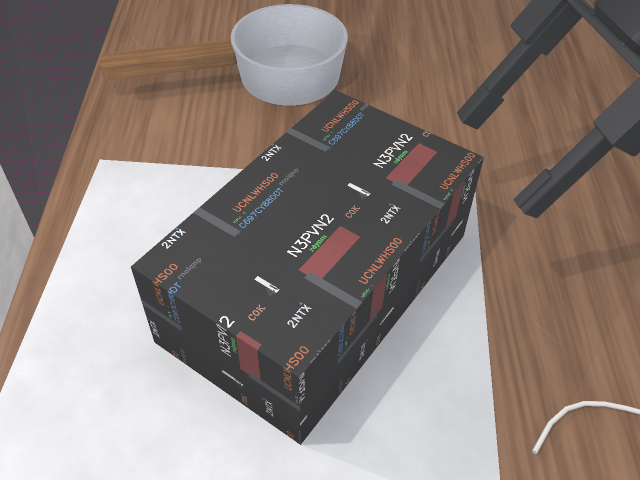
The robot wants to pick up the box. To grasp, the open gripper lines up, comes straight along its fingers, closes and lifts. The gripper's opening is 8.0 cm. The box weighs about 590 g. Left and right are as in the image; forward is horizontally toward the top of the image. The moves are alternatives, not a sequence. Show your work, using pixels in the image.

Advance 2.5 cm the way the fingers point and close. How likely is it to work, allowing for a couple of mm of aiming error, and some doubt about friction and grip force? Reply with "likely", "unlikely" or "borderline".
Open fingertips: (448, 151) and (495, 226)
Their height above the table: 6.4 cm
Way in: clear.
The fingers overlap it by 2.3 cm from their tips.
They meet a corner or a slope.
That's too steep for friction to hold.
Answer: unlikely

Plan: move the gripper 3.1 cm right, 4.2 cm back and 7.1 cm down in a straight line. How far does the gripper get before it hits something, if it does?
Path of the gripper's tip: (494, 162) to (525, 272)
Height above the table: 8.4 cm to 1.3 cm
Nothing is in the way.
Answer: All the way
